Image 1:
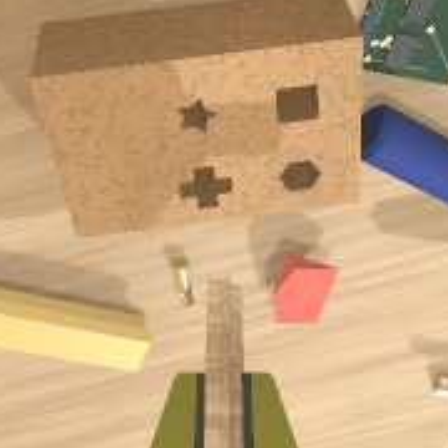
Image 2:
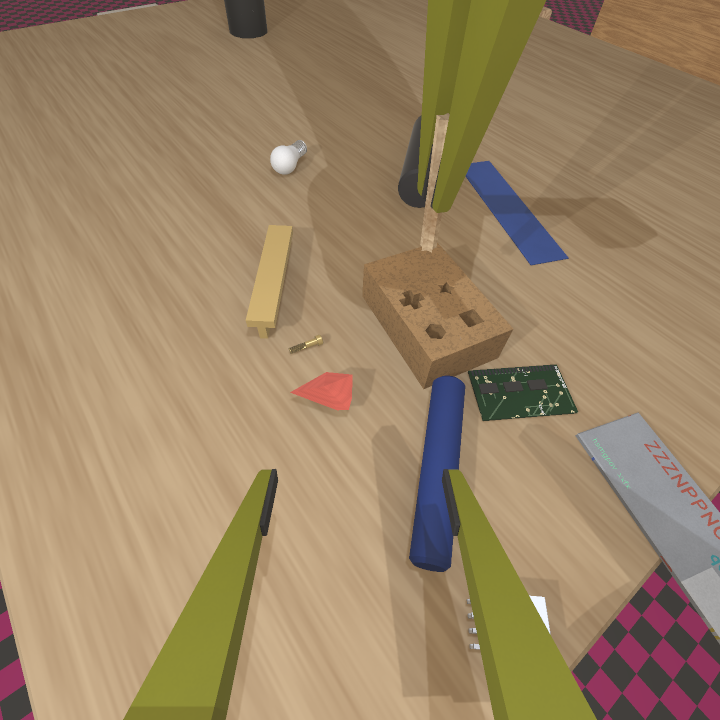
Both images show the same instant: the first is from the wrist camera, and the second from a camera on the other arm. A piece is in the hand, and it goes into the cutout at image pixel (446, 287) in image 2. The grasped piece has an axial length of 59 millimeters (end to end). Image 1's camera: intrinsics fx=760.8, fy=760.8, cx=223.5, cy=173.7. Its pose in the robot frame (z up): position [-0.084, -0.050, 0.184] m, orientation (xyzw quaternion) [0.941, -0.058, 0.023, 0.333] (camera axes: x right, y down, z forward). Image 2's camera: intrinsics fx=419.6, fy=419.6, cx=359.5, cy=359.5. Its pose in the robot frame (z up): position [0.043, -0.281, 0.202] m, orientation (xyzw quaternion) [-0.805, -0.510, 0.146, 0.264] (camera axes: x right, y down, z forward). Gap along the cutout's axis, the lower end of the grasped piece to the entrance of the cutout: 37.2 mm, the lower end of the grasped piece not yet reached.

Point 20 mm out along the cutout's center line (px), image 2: [454, 261]
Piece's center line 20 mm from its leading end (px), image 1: [222, 360]
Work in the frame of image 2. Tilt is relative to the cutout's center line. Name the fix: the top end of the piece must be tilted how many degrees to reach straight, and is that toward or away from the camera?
4 degrees toward the camera
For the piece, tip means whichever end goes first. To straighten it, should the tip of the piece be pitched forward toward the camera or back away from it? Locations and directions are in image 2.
The tip should be pitched back away from the camera.
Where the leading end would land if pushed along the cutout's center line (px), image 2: [416, 300]
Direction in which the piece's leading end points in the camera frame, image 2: [0.00, 0.63, 0.77]
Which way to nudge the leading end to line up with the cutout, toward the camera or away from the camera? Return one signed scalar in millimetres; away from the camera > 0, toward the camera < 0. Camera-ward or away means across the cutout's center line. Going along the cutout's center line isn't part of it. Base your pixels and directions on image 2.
14.9
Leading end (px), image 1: [222, 286]
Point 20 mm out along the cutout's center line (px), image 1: [200, 167]
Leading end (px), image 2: [427, 247]
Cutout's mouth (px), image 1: [195, 117]
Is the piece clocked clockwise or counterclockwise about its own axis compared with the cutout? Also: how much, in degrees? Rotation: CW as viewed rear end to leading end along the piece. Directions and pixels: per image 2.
5 deg clockwise
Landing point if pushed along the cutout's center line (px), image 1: [211, 181]
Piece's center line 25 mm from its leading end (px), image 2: [434, 199]
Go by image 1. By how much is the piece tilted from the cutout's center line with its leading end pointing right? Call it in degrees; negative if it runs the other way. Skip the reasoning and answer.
5
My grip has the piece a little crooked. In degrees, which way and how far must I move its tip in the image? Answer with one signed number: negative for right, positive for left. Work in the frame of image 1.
5°
